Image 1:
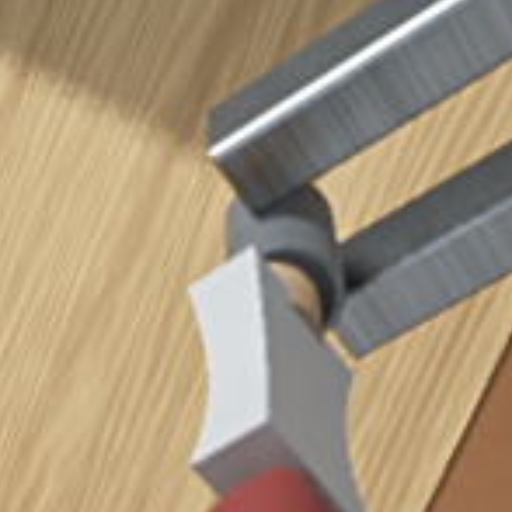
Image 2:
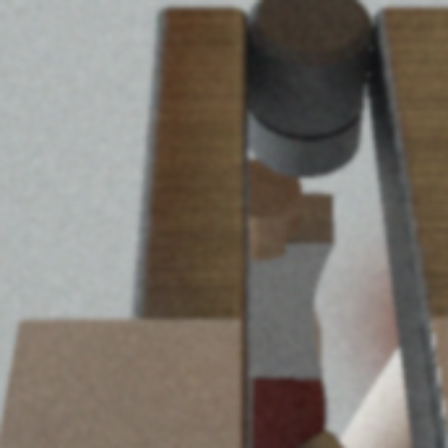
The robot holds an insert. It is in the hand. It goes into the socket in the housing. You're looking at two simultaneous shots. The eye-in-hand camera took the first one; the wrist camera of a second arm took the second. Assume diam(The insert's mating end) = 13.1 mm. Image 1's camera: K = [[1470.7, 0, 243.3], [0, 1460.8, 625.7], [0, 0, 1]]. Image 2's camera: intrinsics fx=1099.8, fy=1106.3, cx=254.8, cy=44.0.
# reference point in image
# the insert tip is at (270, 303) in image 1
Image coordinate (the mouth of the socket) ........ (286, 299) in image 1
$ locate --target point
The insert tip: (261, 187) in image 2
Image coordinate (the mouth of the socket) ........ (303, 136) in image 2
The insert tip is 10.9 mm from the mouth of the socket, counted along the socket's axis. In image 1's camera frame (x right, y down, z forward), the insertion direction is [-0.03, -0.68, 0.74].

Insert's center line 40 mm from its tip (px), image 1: (285, 477)
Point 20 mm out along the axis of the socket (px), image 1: (294, 374)
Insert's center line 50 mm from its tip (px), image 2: (257, 361)
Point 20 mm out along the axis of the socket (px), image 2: (298, 220)
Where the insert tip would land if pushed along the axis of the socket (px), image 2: (262, 139)
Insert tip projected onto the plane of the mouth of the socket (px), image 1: (267, 265)
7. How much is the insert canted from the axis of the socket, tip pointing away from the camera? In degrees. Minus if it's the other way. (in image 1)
0.0
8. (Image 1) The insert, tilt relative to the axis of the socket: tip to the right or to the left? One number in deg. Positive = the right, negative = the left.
0.0
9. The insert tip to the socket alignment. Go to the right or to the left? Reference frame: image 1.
Right
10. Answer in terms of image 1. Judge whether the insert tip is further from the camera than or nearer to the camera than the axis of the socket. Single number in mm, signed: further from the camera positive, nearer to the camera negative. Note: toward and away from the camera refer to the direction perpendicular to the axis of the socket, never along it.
-6
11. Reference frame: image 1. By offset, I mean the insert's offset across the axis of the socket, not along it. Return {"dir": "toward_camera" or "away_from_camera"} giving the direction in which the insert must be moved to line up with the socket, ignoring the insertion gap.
{"dir": "away_from_camera"}
